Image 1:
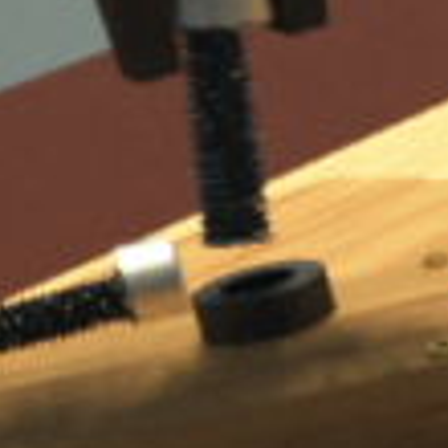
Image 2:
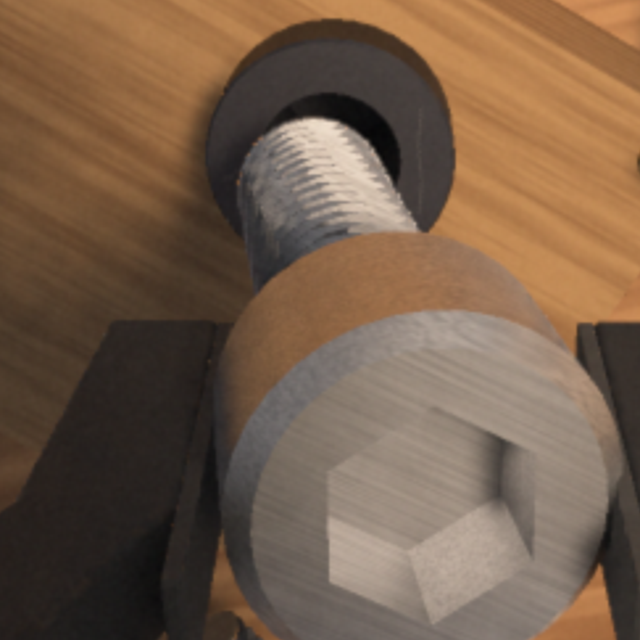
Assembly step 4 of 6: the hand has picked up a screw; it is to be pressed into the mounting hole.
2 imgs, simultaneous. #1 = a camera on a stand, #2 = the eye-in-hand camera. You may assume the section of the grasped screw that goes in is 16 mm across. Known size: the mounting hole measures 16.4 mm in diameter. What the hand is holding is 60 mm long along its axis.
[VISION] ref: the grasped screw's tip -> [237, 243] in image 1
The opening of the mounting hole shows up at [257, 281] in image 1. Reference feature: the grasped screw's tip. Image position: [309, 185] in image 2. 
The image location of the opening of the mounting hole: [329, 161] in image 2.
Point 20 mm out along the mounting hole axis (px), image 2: [318, 233]
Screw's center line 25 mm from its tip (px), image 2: [344, 279]
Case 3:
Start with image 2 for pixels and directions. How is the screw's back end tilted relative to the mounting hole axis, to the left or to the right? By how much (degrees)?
10° right
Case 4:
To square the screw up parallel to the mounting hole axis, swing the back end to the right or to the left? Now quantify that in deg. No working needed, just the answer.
10° left
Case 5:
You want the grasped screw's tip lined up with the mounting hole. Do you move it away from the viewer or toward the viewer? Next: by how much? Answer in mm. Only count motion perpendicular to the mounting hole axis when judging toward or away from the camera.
0.3 mm away
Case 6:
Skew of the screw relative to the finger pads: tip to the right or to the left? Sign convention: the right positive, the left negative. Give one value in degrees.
-11
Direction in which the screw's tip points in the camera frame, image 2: [-0.14, -0.20, 0.97]
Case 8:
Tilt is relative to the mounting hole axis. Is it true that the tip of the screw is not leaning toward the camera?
Yes
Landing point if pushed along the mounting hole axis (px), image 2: [314, 156]
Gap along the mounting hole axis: 8.9 mm
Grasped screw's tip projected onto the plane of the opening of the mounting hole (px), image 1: [249, 283]
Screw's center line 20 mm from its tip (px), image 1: [226, 147]
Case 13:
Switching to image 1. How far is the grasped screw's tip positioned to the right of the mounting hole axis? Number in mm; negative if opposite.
-1.7
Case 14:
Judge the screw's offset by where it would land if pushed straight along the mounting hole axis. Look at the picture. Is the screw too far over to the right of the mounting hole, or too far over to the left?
left
